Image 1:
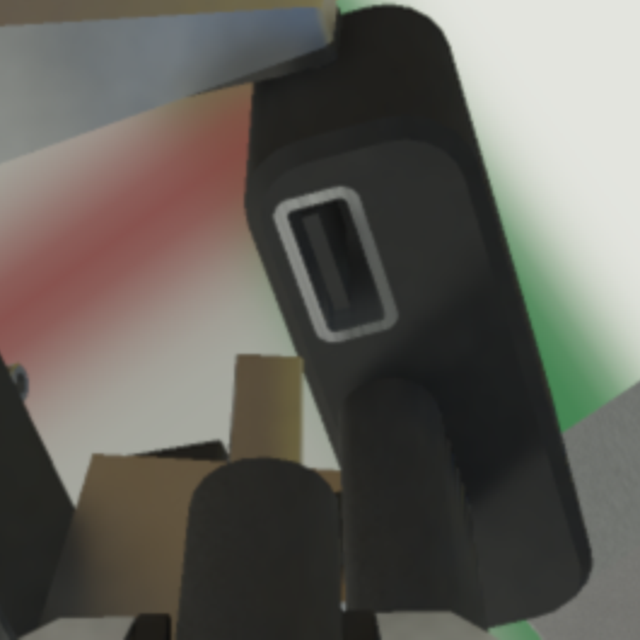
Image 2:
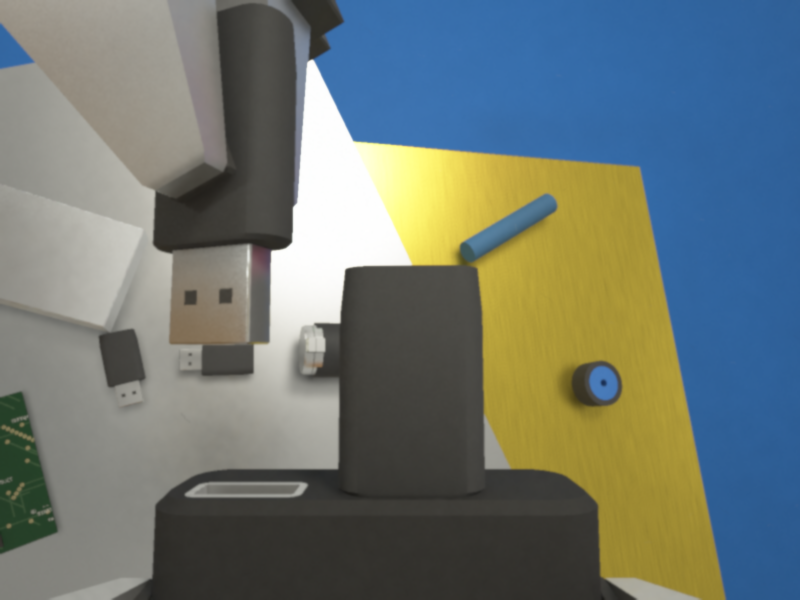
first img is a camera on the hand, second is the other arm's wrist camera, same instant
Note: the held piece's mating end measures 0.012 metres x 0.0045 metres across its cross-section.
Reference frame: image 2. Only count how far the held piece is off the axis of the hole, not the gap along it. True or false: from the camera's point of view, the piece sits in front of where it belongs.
True

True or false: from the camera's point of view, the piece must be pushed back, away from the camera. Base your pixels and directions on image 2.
True

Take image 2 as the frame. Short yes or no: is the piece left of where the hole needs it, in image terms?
Yes
